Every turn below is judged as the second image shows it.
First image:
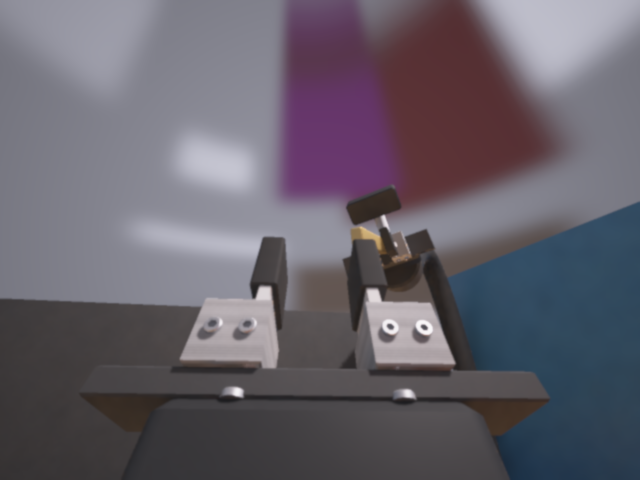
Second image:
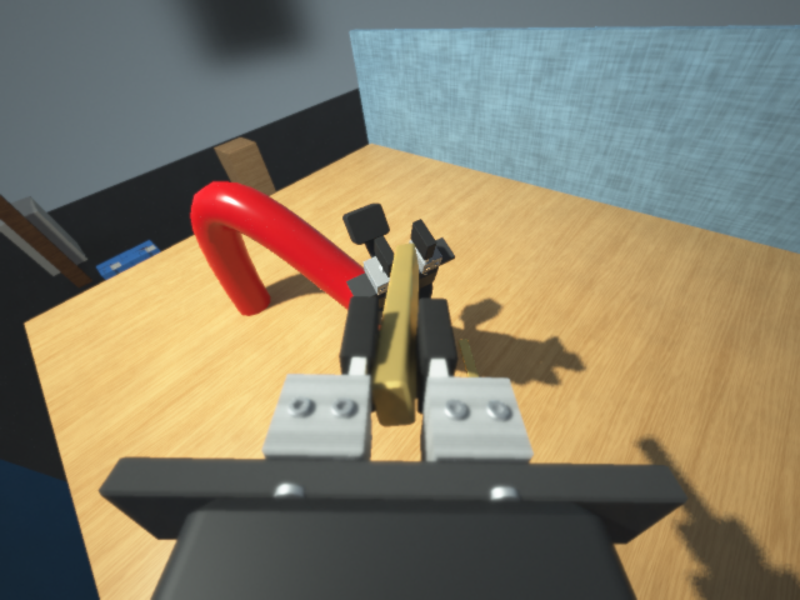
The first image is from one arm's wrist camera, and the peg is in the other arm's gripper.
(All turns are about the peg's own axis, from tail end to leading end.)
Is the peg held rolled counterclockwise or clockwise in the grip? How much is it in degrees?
Counterclockwise, 12.5°

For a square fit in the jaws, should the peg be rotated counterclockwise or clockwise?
Clockwise
